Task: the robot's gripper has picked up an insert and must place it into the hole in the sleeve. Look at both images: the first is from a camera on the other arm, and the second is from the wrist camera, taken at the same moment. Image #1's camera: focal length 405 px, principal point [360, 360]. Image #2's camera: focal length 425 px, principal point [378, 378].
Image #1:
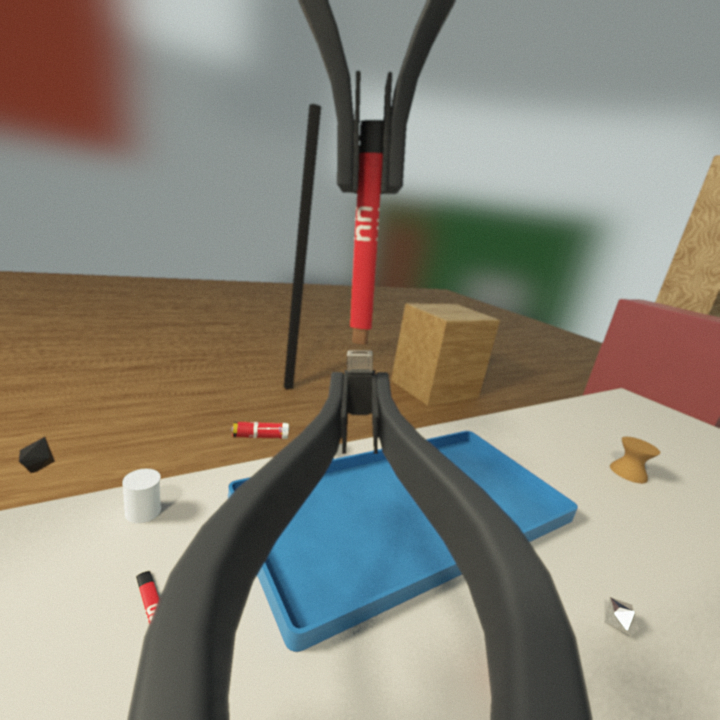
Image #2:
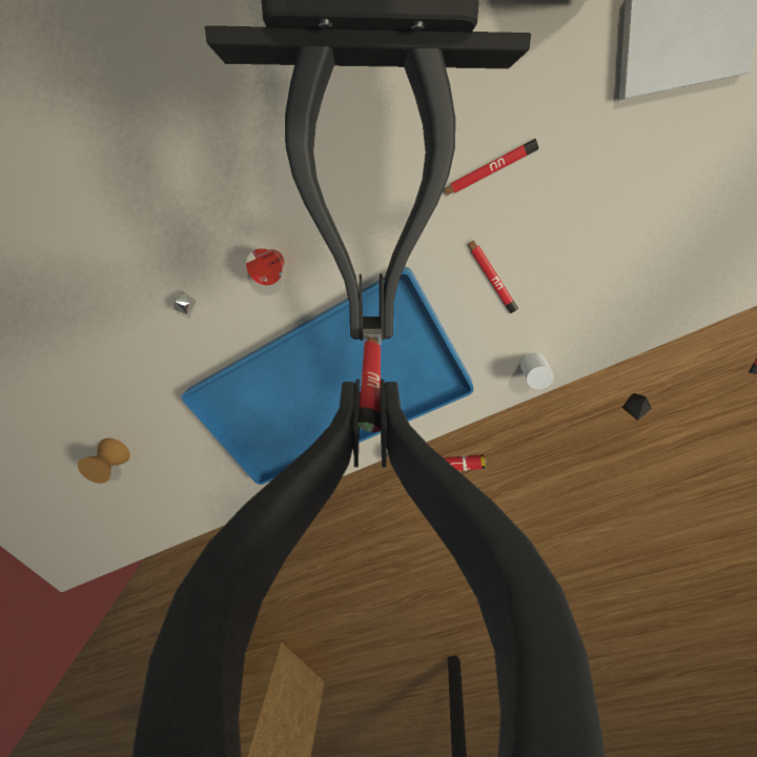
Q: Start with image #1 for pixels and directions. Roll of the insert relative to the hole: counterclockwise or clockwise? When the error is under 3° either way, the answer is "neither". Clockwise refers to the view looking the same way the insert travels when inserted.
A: clockwise
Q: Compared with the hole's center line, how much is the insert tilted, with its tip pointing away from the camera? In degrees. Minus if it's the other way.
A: 1
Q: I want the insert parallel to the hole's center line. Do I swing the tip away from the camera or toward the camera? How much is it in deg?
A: toward, 1°
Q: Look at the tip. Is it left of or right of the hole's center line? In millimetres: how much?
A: 0.0 mm
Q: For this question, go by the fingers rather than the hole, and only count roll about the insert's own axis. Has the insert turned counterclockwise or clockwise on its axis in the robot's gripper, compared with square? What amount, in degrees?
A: clockwise, 20°
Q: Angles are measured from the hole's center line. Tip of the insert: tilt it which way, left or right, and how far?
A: 3° to the right
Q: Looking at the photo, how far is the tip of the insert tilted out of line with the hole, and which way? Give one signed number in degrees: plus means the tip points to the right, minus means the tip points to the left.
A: -3°
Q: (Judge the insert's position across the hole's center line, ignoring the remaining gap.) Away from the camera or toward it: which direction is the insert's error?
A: Toward the camera.
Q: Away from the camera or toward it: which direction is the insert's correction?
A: Away from the camera.
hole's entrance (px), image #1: [359, 352]
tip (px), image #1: [360, 343]
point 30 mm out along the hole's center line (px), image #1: [359, 266]
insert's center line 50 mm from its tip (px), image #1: [368, 188]
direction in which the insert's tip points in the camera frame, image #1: [-0.05, 0.94, 0.33]
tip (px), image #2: [372, 339]
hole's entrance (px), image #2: [372, 340]
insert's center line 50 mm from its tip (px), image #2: [370, 397]
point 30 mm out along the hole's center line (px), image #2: [375, 371]
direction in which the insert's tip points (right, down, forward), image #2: [0.00, -0.49, 0.87]
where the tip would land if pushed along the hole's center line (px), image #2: [372, 336]
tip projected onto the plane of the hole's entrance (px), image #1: [360, 354]
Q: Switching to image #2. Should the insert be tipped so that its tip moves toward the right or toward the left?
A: Its tip should move toward the left.
